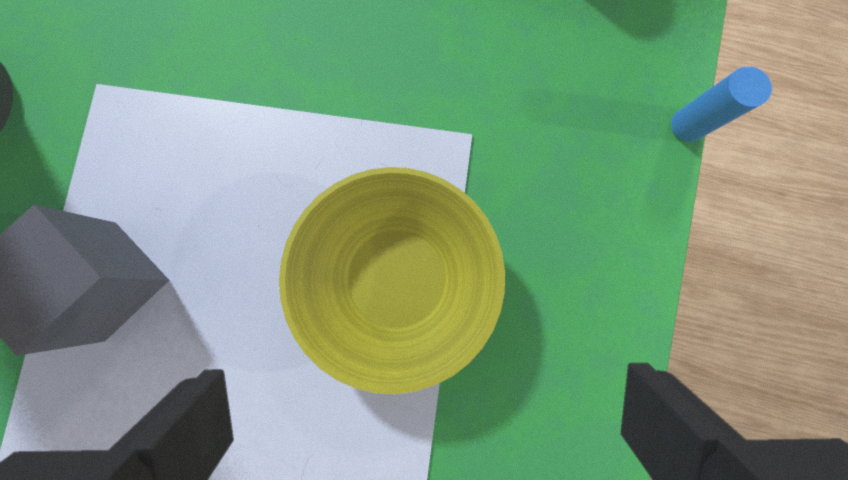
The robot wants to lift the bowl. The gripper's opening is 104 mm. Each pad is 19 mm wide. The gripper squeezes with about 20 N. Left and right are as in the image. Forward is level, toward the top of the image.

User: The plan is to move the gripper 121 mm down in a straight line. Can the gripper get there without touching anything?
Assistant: No.
